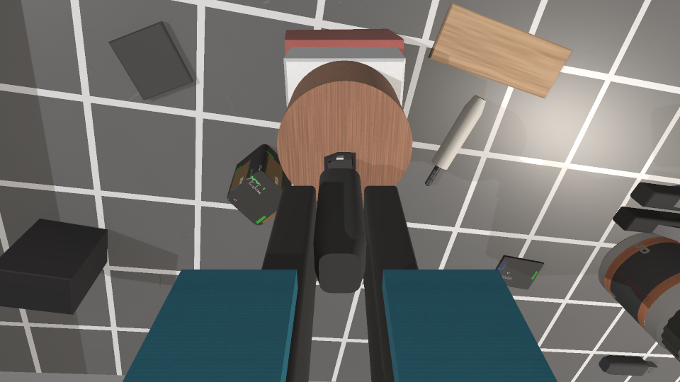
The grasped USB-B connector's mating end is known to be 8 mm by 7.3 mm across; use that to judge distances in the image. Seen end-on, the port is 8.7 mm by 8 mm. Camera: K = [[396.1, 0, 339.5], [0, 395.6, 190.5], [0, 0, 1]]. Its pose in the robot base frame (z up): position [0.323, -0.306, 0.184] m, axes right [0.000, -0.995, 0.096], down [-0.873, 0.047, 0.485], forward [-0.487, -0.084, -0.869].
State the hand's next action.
It's lined up and straight, so push it straight in.

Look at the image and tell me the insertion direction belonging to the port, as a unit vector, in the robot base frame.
[0.00, -0.10, -0.99]

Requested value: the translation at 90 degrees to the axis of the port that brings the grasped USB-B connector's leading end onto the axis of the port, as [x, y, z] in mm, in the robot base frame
[-0.3, 0.0, 0.0]

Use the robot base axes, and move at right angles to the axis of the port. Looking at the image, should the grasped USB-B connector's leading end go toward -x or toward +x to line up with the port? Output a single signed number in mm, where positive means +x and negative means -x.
0

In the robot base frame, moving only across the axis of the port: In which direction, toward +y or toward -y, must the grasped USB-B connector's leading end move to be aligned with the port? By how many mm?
0 mm
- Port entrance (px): x=340, y=167
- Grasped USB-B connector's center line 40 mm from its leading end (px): x=339, y=249
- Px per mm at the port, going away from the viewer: 2.8
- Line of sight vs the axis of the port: 25.8 degrees
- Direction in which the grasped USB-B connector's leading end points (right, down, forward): [0.00, -0.49, 0.87]
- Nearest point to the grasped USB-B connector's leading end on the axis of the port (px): x=339, y=171
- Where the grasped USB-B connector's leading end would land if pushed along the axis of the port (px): x=340, y=166
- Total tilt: 0.4 degrees
